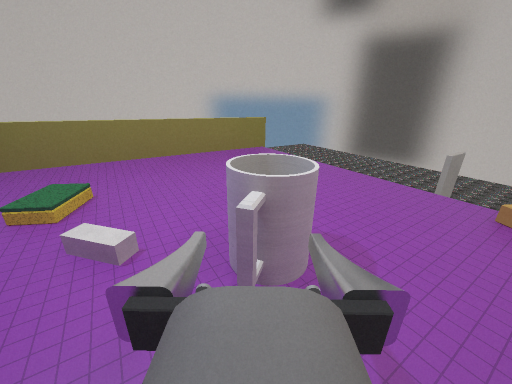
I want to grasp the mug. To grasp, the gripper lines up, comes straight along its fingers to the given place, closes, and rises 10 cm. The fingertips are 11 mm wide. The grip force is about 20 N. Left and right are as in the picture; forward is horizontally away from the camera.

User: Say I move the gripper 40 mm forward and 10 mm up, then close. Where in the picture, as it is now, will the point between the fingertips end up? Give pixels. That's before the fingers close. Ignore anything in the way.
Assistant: (257, 196)

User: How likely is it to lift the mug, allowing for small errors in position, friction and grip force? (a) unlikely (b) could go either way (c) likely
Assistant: c

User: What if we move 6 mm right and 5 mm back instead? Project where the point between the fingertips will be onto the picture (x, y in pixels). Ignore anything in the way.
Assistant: (268, 245)

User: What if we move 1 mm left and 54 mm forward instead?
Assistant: (255, 201)
